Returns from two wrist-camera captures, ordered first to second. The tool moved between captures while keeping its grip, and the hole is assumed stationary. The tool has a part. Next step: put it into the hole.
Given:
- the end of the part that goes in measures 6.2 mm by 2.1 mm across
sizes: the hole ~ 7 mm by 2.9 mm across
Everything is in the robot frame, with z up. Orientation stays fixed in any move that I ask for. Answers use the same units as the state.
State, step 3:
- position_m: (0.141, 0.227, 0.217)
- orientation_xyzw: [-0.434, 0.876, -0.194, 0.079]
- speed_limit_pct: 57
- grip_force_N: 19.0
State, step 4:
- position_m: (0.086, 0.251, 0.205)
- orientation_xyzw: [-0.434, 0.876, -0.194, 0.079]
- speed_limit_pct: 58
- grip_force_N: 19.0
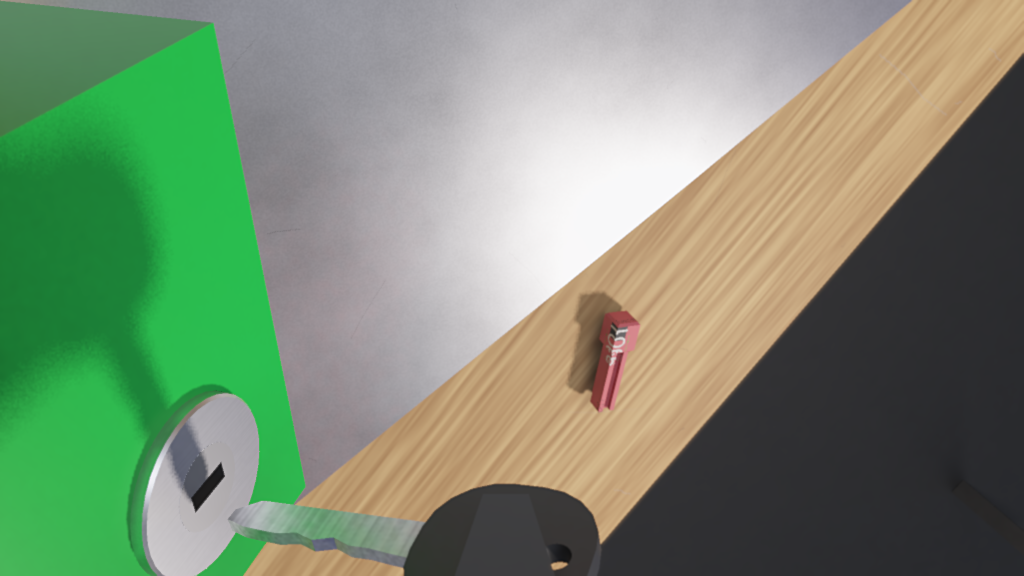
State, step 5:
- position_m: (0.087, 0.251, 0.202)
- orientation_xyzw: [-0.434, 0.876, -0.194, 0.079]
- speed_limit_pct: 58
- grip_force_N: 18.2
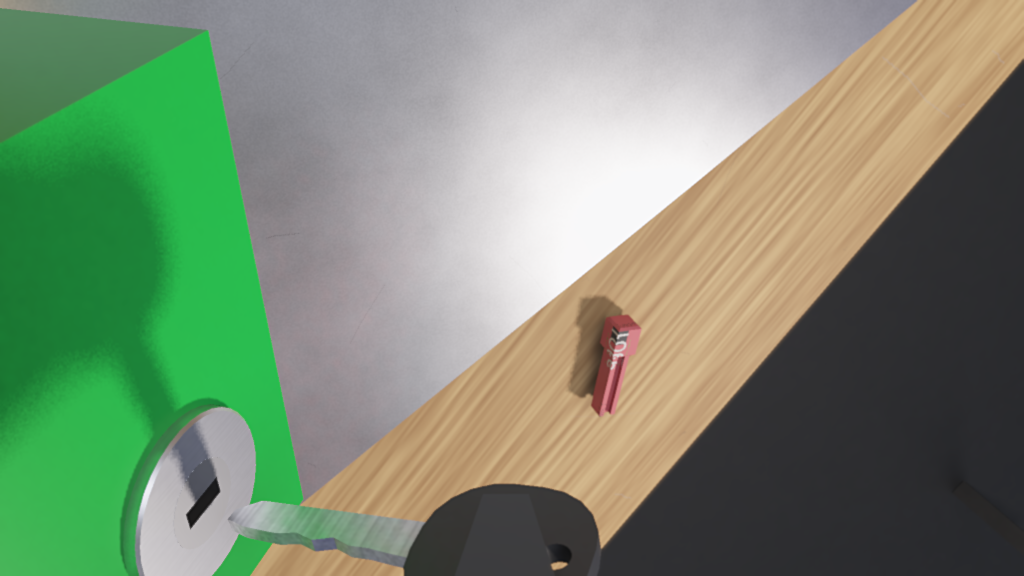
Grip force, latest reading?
18.2 N
